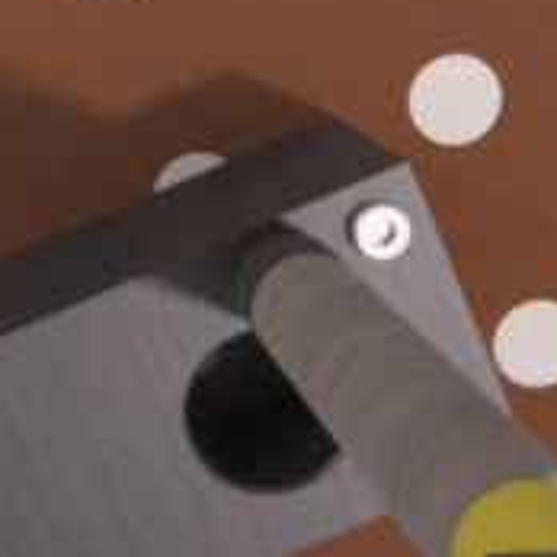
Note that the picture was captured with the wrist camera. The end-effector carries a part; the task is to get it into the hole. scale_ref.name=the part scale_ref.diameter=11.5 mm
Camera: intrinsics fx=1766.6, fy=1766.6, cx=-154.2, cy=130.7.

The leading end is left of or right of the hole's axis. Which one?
Right

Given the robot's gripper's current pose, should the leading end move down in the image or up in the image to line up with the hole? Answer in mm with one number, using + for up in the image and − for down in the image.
-14.7

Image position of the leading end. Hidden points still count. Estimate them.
[288, 284]

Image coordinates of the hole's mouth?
[271, 411]

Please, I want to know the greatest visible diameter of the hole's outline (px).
167

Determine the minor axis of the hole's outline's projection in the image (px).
157

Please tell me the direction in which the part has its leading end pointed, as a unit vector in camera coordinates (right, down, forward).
[0.02, -0.17, 0.99]

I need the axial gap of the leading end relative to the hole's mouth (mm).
2.4

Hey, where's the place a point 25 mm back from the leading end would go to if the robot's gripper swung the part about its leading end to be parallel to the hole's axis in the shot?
[351, 354]

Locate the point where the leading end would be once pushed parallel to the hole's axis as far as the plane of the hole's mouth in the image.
[282, 278]
